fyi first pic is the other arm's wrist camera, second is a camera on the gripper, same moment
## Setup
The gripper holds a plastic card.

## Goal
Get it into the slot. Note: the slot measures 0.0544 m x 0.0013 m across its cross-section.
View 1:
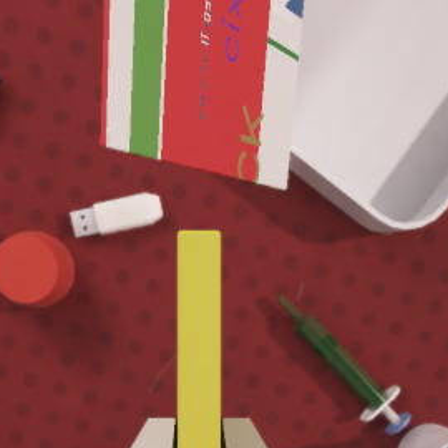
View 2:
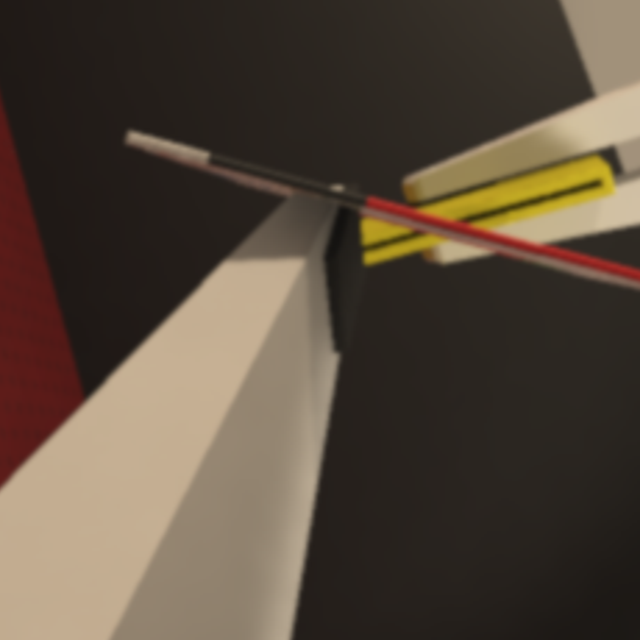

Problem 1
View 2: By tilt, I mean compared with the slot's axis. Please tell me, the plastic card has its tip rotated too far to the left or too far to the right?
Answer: Too far to the left.
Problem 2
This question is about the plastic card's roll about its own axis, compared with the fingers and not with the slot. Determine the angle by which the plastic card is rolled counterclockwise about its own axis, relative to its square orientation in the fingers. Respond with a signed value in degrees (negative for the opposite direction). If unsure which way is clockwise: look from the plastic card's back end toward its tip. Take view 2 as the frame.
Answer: -16.1
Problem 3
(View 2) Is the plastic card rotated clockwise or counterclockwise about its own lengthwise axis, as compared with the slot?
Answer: clockwise
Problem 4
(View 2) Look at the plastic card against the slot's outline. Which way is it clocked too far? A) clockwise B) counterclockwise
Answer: A
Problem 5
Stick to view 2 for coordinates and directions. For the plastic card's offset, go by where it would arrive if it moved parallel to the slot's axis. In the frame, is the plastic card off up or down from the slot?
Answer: up
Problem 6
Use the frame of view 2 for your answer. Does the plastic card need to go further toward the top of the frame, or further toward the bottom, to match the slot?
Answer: Further toward the bottom
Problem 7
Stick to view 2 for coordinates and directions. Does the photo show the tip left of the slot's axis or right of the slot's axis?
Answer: left
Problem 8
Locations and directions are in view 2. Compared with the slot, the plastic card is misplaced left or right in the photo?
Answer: Left
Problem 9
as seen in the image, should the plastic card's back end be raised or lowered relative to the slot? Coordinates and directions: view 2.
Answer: it should be lowered.
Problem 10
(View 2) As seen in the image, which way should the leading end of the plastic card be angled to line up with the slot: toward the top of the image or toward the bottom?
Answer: top
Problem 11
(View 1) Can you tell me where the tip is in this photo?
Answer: (211, 172)
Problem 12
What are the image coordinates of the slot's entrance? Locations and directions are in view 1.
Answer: (199, 263)
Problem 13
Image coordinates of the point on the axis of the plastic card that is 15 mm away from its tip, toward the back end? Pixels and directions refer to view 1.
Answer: (218, 68)
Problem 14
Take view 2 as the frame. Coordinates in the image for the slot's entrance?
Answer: (443, 226)
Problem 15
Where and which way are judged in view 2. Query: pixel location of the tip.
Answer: (418, 228)
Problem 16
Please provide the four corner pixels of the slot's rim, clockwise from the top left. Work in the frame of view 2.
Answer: (293, 265), (594, 180), (596, 187), (295, 272)
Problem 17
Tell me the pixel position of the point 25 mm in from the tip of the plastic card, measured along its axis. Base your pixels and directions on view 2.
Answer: (423, 227)
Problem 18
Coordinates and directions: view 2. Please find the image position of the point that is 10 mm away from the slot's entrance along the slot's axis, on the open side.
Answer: (438, 233)
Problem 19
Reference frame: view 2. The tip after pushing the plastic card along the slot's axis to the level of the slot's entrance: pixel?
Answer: (426, 219)
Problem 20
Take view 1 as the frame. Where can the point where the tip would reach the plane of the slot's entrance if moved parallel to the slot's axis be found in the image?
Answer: (211, 266)
